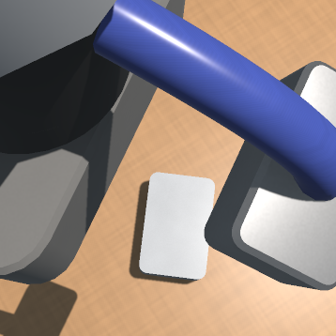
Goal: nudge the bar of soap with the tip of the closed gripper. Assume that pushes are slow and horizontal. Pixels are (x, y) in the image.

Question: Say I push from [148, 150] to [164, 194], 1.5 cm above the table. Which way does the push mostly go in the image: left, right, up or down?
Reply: down

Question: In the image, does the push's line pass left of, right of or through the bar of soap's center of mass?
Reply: Through it

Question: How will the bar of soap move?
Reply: It slides along with almost no turn.
